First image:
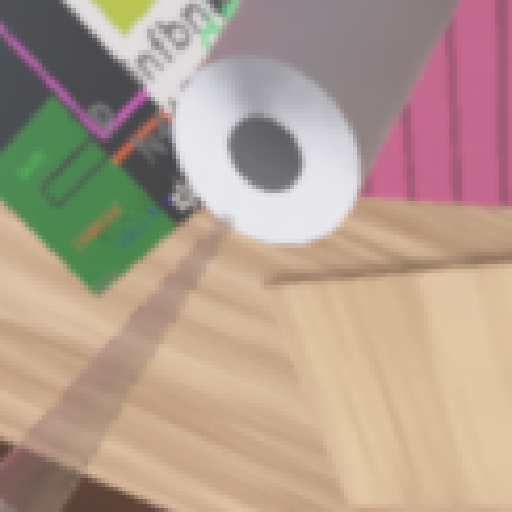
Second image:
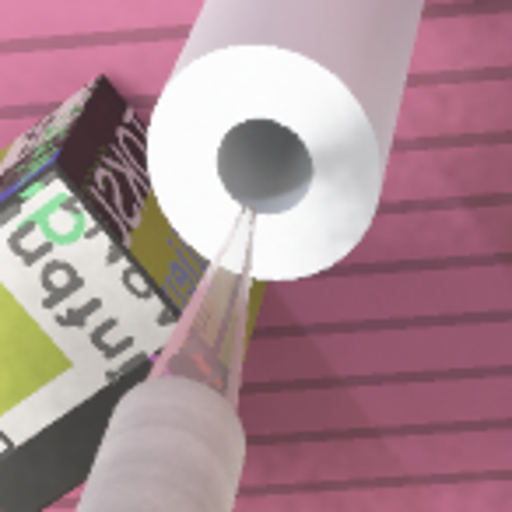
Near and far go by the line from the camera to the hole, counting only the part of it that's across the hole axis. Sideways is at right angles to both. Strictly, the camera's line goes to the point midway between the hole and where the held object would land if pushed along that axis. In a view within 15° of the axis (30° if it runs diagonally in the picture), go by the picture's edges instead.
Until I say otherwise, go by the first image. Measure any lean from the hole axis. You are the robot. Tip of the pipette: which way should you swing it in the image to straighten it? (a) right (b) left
b

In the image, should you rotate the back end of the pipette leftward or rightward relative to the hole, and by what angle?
Rightward, 5°

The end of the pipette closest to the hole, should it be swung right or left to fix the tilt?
It should be swung left.
